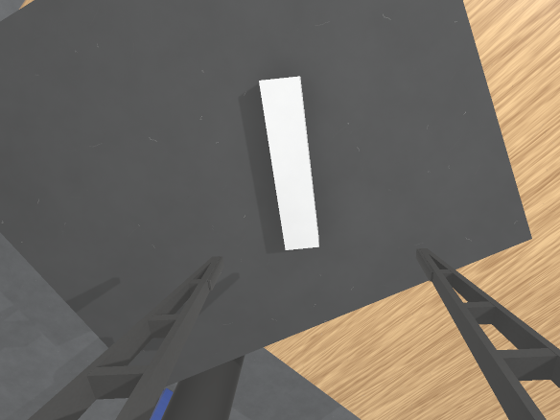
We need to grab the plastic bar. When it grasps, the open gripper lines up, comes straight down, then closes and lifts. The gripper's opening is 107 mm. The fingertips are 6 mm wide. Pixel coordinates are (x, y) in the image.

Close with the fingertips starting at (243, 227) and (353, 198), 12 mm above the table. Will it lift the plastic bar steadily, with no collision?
Yes.
